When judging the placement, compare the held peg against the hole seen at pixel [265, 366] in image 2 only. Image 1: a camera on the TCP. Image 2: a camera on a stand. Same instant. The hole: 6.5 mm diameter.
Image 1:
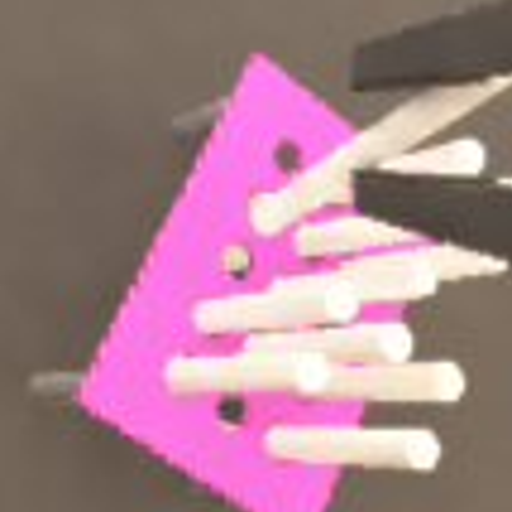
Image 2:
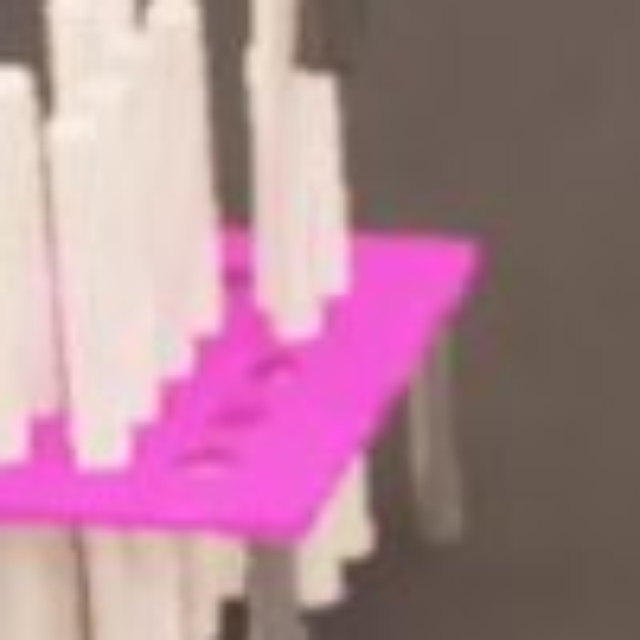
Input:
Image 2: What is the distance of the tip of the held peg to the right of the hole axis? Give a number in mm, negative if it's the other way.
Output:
2
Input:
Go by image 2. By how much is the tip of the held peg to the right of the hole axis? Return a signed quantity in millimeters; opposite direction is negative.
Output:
2
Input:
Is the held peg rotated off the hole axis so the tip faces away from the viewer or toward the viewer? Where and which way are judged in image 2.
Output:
away
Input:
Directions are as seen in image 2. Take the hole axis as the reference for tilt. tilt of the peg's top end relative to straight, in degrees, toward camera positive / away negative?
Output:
+11°
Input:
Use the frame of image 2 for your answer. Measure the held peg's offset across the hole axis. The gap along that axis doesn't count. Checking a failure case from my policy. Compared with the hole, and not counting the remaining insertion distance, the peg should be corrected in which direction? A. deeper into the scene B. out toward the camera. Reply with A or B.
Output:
A
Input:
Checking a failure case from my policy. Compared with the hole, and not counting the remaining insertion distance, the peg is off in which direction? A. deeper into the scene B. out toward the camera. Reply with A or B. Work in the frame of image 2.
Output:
B
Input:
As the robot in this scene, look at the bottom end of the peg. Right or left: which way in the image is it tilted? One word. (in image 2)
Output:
left
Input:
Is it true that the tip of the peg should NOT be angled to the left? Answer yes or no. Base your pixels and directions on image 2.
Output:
yes
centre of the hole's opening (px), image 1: (239, 260)
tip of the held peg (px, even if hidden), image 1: (263, 221)
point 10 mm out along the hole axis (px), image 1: (272, 254)
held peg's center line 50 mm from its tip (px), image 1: (455, 94)
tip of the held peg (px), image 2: (280, 304)
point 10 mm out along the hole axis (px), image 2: (258, 279)
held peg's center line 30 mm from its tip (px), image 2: (282, 61)
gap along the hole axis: 9 mm
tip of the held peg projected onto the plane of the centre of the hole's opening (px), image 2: (287, 385)
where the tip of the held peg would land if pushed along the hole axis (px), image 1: (234, 228)
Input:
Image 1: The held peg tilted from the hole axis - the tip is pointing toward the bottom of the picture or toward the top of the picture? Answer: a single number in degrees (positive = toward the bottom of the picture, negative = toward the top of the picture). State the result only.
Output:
12
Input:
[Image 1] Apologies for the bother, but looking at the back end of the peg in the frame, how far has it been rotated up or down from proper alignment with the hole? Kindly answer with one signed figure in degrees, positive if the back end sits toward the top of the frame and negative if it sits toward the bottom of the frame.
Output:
+12°
